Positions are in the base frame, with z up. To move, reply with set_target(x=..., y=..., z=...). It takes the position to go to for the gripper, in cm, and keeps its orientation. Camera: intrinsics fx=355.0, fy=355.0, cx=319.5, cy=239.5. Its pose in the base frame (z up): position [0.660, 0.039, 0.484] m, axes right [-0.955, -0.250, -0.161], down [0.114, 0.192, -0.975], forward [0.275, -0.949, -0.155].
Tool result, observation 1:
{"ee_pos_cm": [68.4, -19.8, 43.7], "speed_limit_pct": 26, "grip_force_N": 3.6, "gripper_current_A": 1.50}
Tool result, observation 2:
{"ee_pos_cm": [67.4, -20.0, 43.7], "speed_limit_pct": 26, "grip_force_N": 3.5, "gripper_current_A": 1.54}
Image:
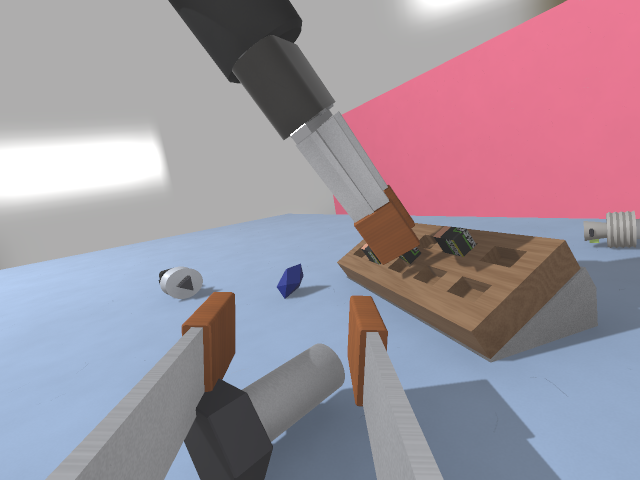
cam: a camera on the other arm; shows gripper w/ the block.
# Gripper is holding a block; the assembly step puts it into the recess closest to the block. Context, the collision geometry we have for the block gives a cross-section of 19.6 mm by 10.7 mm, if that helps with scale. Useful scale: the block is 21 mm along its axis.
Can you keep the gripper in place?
set_target(x=67.4, y=-20.0, z=43.7)

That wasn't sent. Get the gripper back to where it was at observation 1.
set_target(x=68.4, y=-19.8, z=43.7)
